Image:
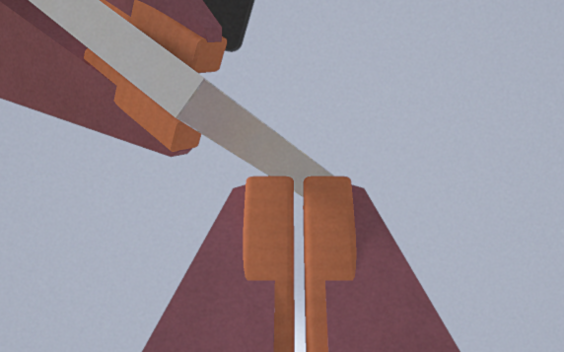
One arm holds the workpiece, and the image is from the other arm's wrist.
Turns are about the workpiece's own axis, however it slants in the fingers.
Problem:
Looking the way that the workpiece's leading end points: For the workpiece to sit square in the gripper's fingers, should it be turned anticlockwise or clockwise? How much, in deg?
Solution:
30° clockwise
